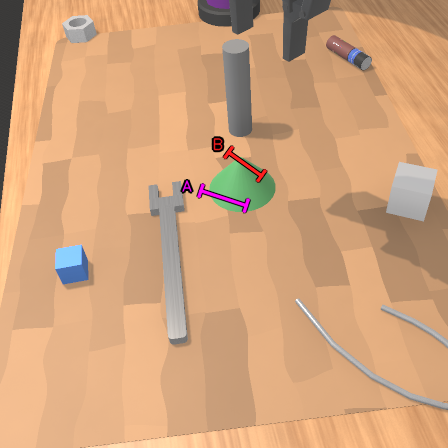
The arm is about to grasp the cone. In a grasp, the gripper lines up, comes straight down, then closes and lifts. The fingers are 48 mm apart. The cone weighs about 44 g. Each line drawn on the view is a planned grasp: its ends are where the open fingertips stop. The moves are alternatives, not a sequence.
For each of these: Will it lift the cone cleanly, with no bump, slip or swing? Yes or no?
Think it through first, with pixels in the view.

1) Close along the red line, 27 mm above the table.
Open fingertips: [228, 152] and [261, 175]
Way in: clear.
The fingers overlap it by 13 mm from their tips.
They meet a corner or a slope.
That's too steep for friction to hold.
Answer: No

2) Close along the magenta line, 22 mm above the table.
Open fingertips: [200, 190] and [246, 205]
Way in: clear.
Between the pads: nothing. They close 16 mm to the side of it.
Answer: No
